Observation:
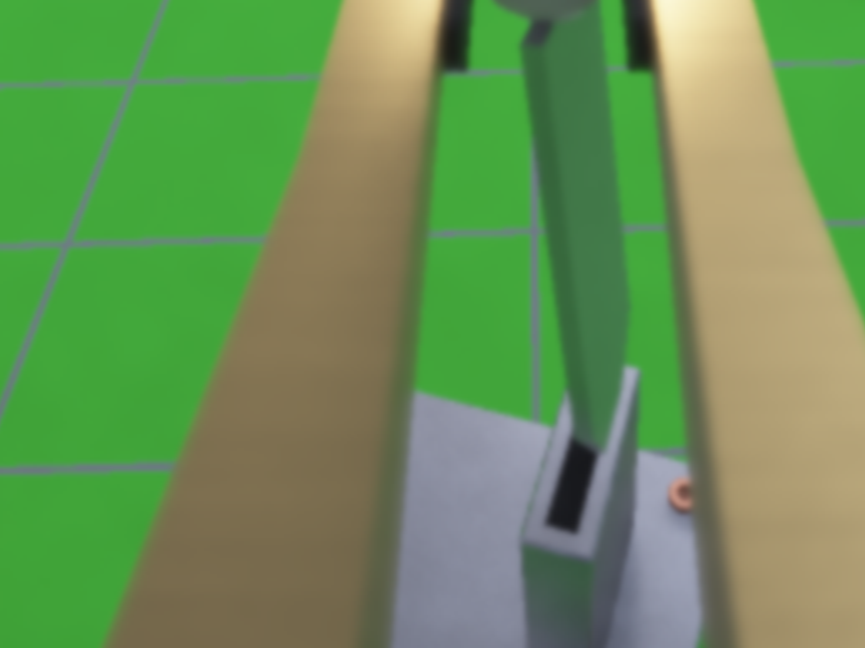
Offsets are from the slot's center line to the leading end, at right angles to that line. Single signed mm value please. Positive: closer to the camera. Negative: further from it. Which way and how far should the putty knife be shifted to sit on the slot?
-3
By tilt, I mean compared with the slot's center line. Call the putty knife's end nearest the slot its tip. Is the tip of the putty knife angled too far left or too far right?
Too far right
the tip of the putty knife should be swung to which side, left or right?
left
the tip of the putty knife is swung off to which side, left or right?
right
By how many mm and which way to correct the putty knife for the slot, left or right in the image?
3 mm left
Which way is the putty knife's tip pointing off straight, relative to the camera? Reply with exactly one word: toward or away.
toward
